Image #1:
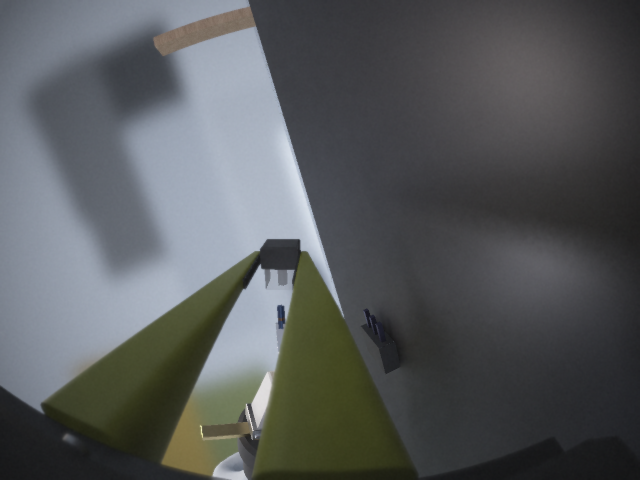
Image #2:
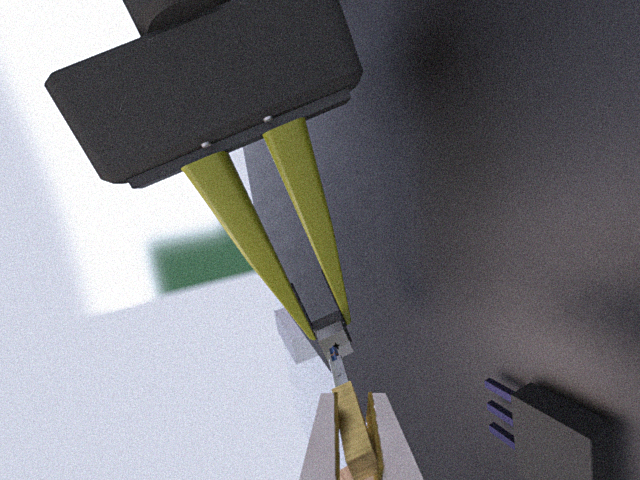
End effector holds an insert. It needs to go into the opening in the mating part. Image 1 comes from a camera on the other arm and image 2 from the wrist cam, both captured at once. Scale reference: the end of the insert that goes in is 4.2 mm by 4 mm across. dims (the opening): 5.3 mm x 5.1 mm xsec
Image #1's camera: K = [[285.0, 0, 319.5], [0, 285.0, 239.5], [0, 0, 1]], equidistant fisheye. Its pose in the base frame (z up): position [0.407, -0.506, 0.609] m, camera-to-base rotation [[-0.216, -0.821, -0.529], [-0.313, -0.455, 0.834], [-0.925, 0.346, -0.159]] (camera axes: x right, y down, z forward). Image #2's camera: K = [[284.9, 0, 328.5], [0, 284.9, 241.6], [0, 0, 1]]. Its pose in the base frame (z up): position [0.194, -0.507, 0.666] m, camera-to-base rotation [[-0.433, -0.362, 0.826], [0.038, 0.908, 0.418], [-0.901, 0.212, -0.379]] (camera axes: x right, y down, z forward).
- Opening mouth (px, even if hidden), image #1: [282, 284]
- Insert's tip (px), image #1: [280, 305]
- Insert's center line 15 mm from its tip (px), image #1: [282, 329]
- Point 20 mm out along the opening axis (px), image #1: [284, 315]
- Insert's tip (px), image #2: [332, 348]
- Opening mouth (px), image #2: [336, 346]
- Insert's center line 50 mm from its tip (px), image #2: [349, 412]
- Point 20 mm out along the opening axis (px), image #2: [341, 367]
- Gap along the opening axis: 10.5 mm
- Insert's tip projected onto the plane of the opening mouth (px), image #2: [330, 339]
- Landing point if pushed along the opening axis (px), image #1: [279, 288]
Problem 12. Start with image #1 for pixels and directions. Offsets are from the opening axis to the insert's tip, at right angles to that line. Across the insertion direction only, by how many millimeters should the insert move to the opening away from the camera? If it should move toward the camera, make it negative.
+5.8 mm
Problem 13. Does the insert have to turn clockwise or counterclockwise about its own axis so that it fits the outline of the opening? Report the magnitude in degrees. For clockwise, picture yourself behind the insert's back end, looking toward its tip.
Hard to tell from this view: probably between 27° clockwise and 9° counterclockwise. I'd look again from closer, or from another side.
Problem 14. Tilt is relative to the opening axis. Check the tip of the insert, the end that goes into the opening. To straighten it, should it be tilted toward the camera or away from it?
Toward the camera
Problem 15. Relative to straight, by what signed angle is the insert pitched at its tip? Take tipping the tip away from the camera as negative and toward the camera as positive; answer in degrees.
-5°
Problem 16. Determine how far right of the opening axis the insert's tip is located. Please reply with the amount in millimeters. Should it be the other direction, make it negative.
-2.0
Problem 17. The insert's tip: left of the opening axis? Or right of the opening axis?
Left
